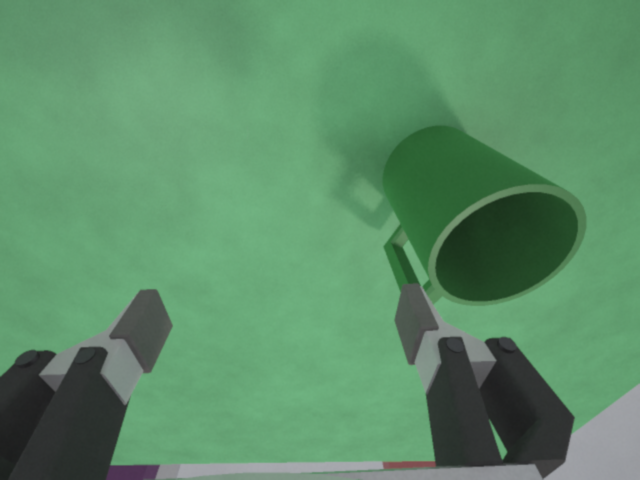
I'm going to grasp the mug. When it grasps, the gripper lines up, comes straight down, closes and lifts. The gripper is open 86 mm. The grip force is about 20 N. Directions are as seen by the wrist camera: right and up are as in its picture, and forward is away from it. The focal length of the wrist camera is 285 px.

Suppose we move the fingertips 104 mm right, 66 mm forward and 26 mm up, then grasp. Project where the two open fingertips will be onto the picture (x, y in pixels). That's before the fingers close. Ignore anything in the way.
[399, 237] and [539, 235]

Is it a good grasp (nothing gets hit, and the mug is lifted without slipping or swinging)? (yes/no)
yes
